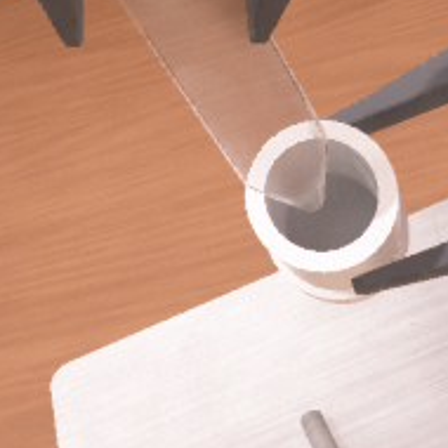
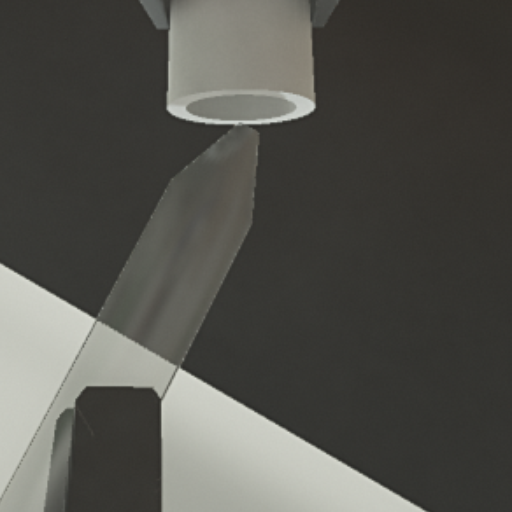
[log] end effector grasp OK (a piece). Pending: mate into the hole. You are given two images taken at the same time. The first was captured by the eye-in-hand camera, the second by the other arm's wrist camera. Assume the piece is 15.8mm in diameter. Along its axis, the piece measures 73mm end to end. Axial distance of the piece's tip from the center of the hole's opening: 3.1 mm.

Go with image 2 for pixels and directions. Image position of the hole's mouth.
(241,108)
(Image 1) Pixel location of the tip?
(312,202)
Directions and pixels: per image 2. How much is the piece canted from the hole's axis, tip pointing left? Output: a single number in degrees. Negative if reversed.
-28.4
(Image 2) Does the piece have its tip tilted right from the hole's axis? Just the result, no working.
Yes
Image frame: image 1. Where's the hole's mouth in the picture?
(320,193)
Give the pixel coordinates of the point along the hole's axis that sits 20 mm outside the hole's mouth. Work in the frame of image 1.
(309,170)
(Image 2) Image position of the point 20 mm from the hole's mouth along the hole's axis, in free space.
(242,225)
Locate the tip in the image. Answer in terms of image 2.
(249,127)
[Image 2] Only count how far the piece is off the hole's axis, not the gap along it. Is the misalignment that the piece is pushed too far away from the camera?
Yes
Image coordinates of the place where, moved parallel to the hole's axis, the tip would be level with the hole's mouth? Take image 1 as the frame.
(314,205)
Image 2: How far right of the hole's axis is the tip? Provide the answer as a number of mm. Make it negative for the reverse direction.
+1.4
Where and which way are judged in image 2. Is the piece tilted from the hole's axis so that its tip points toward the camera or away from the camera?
Toward
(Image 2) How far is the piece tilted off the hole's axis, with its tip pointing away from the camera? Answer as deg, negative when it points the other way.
-5.9
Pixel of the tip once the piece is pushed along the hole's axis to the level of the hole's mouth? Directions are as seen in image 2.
(249,110)
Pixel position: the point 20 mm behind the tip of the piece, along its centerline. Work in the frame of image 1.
(268,130)
